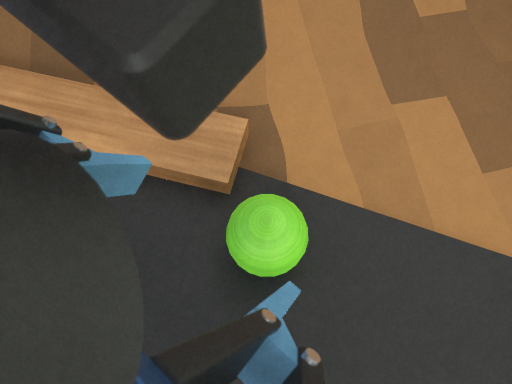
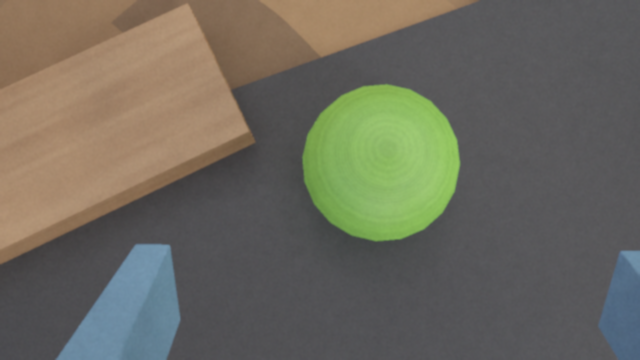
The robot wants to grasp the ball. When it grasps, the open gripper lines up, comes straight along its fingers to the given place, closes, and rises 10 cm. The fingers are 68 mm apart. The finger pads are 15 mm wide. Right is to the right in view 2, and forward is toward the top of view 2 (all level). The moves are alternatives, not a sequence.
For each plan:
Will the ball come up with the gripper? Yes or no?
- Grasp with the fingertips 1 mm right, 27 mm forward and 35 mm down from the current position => No
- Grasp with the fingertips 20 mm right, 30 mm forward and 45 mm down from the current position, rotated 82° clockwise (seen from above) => No
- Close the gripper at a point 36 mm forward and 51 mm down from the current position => Yes
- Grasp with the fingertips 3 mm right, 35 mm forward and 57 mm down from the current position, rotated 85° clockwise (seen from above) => Yes
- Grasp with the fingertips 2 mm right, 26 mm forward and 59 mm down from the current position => Yes
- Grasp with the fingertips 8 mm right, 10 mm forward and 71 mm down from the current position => No
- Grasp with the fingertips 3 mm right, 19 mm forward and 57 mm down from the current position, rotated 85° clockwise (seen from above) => Yes
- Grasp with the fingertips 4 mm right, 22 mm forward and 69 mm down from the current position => Yes
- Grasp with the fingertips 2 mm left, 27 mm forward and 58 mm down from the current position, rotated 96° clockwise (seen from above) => Yes
